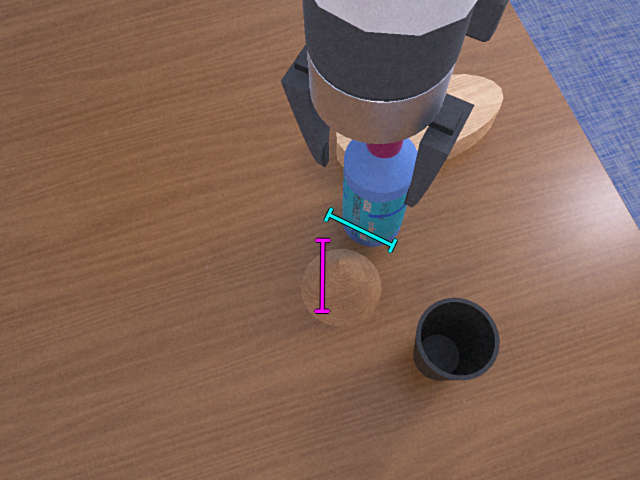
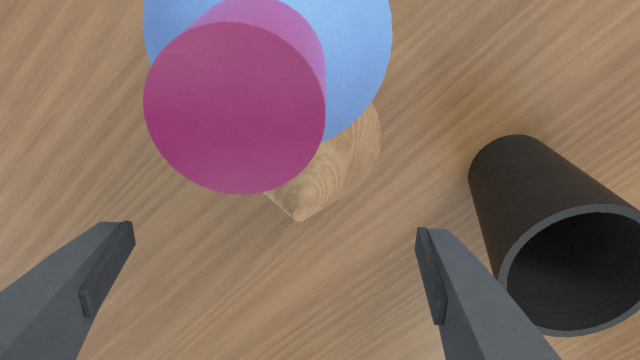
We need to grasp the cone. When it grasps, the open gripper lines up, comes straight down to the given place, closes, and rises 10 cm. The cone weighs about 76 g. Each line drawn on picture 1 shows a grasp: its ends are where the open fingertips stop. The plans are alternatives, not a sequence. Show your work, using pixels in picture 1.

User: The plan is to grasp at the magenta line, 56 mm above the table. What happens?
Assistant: Open fingertips: (322, 311) and (322, 240)
Way in: clear.
Between the pads: nothing. They close 2 mm to the side of it.
Answer: The fingers miss it, and close on air.

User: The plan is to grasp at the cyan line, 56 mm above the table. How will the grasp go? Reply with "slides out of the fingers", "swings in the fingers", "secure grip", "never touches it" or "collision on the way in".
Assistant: Open fingertips: (328, 214) and (392, 245)
Way in: the body of the gripper hits the bottle at (371, 133).
Answer: collision on the way in
